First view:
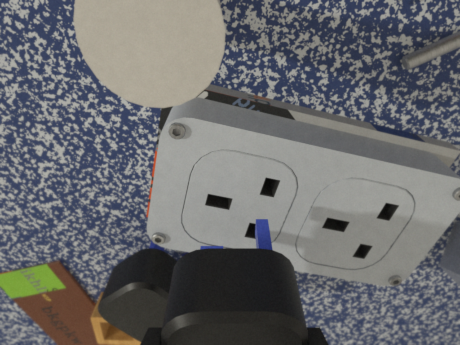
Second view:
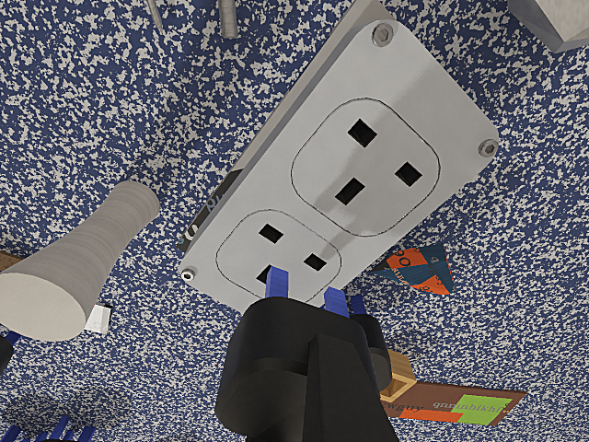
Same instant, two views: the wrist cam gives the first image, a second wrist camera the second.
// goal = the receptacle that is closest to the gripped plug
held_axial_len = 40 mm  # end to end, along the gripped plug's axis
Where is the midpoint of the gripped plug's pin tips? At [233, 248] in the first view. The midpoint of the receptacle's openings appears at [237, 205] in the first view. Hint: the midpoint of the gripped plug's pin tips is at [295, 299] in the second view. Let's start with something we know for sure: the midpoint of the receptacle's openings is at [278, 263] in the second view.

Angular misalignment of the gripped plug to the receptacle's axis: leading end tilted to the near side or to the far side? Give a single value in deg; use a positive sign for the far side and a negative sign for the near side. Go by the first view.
0
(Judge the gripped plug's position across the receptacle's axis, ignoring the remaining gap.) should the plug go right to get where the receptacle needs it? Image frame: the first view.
yes
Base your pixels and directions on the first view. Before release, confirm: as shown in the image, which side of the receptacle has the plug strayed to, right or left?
Left
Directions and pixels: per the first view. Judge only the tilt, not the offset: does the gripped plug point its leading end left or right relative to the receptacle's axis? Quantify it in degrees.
0 degrees
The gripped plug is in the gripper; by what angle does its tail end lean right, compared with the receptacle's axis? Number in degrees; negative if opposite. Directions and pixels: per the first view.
0
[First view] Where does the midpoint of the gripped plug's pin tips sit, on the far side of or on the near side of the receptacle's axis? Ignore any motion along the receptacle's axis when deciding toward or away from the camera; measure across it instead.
far side
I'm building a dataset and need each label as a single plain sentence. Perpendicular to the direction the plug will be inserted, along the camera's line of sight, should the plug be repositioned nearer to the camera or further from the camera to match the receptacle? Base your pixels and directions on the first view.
It should be repositioned nearer to the camera.
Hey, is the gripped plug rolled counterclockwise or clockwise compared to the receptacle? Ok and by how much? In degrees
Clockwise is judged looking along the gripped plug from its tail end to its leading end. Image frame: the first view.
counterclockwise, 14 degrees
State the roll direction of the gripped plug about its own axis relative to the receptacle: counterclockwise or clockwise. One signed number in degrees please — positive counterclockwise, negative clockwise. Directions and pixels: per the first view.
14
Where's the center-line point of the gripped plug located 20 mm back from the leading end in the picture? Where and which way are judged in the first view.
[233, 296]
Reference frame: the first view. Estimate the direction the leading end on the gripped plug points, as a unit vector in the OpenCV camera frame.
[0.00, -0.52, 0.85]
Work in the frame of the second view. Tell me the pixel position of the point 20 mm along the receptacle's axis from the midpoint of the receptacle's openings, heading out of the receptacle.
[276, 299]
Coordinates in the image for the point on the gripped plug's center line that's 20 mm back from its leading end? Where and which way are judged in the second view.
[295, 346]
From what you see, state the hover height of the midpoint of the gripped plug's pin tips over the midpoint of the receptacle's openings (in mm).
15.0 mm
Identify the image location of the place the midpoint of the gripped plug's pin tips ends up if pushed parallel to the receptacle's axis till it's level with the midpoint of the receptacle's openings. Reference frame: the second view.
[294, 273]
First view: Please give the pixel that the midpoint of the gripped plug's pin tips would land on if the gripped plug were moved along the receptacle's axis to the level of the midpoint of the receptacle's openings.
[232, 221]
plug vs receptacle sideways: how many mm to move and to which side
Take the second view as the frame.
6.5 mm, left
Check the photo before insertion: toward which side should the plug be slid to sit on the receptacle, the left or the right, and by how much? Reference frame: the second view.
The left, 6.5 mm
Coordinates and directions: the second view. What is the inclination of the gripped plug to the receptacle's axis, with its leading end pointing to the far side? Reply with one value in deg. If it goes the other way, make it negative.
0
